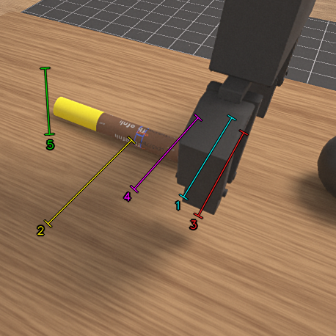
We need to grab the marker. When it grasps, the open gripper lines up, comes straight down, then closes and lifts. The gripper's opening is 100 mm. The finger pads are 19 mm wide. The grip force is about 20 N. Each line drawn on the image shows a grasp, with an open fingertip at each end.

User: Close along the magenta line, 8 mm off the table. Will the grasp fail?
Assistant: No
